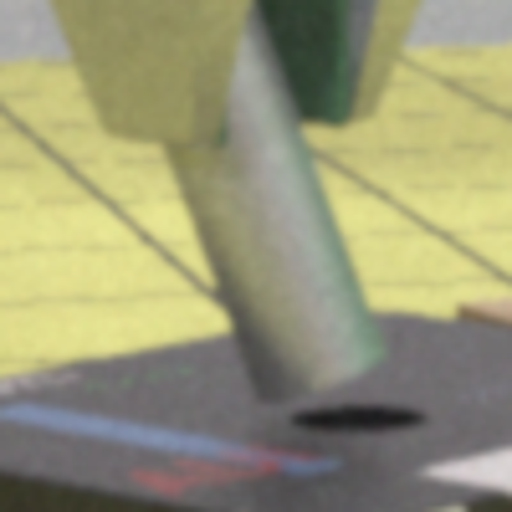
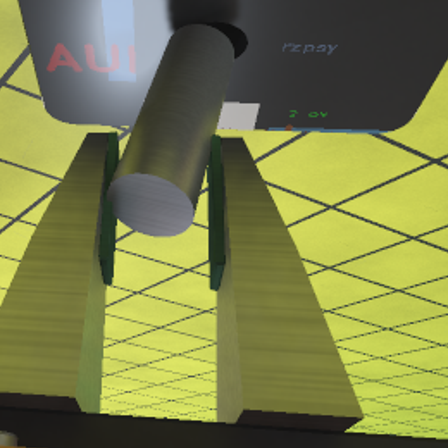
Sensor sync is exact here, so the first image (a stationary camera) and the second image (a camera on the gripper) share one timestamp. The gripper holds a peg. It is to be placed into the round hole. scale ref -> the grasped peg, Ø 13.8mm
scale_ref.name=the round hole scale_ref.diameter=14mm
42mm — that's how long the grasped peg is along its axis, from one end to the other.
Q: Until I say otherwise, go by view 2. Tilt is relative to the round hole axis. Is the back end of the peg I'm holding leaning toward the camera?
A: Yes.
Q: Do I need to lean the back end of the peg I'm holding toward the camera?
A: No.
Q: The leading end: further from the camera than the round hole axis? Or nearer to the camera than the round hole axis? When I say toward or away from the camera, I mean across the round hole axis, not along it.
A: Nearer
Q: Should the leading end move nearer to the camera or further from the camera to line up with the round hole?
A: Further
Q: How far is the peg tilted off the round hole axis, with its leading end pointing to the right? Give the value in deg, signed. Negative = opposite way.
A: 11
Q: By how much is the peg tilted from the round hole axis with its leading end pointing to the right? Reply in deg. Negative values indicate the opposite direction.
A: 11
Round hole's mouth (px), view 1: [359, 418]
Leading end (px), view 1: [323, 378]
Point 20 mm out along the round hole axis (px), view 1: [359, 222]
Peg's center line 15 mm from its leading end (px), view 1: [271, 239]
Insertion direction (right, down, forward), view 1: [-0.01, 1.00, 0.08]
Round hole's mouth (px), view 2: [213, 43]
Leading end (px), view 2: [200, 53]
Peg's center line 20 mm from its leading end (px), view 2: [179, 115]
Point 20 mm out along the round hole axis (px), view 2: [216, 125]
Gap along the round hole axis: 4.3 mm
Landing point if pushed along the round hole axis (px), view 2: [200, 36]
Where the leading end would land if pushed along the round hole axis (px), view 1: [323, 420]
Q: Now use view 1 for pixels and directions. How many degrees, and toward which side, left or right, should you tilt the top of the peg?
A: 20 degrees, right
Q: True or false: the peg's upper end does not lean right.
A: true
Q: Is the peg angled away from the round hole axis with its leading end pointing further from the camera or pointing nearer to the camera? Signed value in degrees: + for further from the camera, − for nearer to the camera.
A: -2
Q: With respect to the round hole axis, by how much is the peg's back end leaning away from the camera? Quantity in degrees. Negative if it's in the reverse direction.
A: 2
